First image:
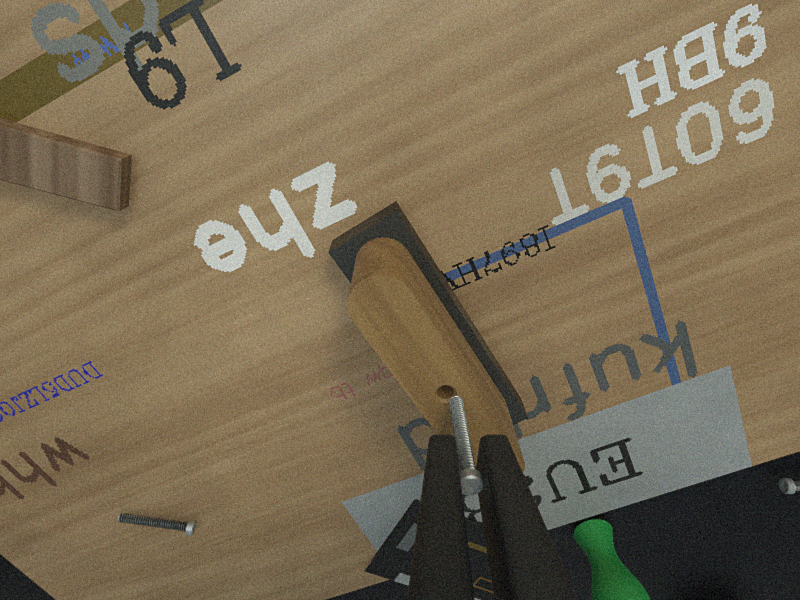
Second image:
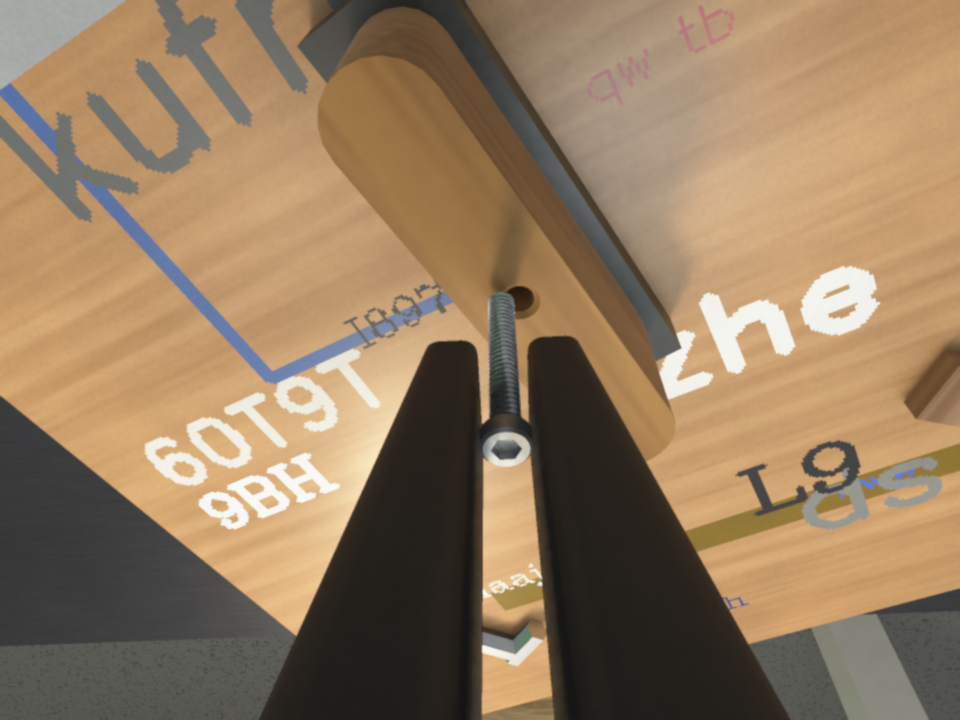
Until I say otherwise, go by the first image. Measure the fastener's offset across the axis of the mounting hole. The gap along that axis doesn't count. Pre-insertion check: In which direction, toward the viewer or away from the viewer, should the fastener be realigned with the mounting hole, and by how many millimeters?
Toward the viewer, 1.6 mm

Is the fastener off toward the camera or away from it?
away

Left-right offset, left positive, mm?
-2.5 mm

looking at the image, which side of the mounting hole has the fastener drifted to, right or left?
right
